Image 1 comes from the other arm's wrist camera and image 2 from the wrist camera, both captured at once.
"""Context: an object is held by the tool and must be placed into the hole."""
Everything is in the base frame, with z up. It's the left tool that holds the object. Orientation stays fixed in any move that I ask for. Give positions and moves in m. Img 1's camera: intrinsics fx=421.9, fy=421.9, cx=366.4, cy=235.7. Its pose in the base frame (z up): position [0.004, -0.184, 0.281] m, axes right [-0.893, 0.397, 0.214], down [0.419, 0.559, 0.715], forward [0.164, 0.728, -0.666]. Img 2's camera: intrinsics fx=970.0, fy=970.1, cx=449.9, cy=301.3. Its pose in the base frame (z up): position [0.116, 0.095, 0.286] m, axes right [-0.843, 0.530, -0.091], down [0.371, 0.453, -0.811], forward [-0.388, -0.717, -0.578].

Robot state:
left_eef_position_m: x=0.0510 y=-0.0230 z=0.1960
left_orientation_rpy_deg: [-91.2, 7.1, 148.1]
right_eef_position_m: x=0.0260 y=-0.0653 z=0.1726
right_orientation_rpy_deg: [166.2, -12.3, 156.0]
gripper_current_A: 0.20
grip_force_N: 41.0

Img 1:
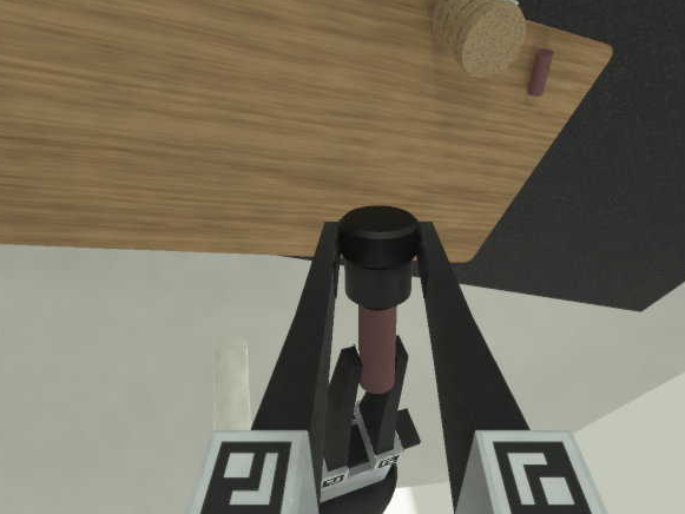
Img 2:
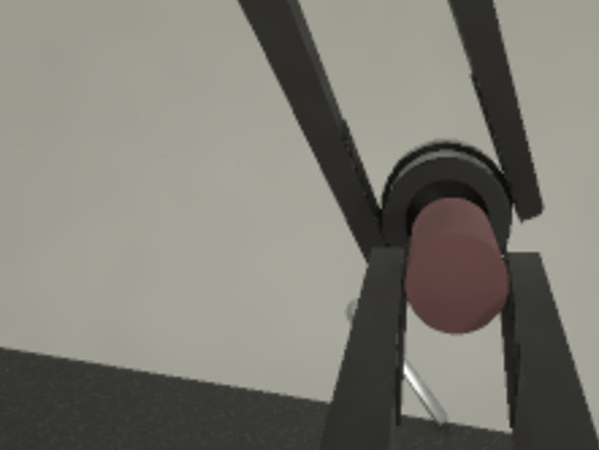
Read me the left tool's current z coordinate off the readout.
0.1960 m
